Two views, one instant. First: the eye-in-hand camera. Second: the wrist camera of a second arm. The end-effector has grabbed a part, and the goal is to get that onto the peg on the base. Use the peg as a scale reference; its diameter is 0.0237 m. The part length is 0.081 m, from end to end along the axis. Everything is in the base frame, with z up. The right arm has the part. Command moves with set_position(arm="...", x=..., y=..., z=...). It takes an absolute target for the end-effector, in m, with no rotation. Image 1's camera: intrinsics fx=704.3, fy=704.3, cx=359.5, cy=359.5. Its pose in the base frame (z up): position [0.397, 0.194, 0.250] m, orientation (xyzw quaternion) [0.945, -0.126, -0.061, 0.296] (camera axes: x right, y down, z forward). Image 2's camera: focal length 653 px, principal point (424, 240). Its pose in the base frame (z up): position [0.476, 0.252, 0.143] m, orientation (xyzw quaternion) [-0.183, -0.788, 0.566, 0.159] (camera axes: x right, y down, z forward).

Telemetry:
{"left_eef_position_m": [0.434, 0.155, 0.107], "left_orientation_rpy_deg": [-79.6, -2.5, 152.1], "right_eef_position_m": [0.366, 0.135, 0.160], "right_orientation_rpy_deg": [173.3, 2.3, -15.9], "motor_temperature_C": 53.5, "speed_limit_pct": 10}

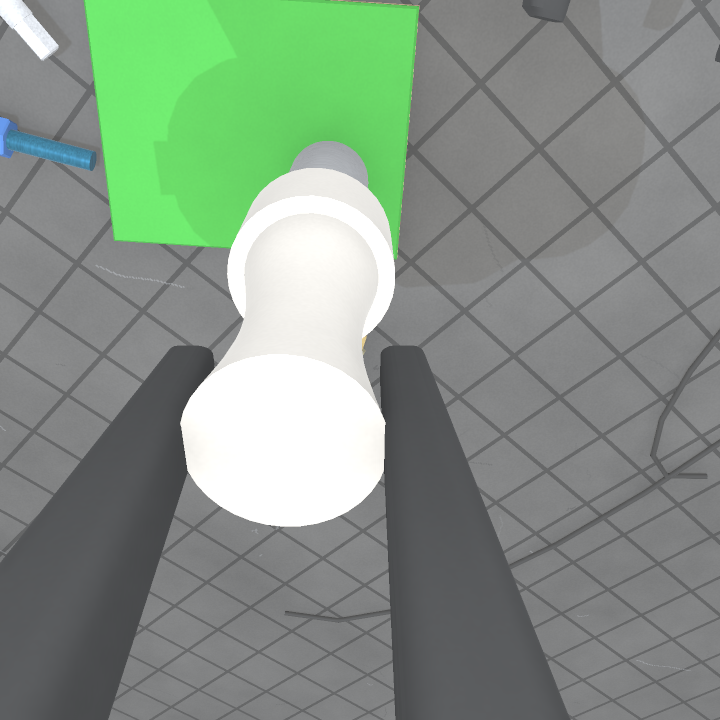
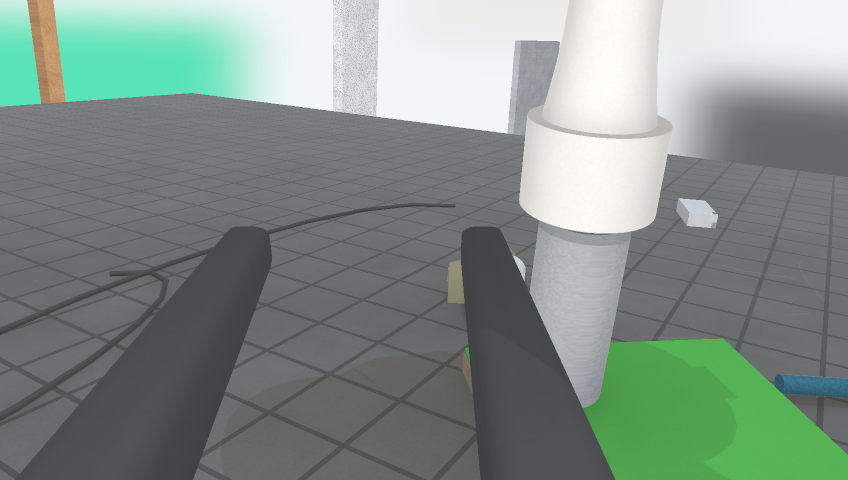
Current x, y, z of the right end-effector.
[0.366, 0.135, 0.160]
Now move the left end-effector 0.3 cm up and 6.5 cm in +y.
set_position(arm="left", x=0.434, y=0.220, z=0.110)
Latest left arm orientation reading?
[-79.6, -2.5, 152.1]
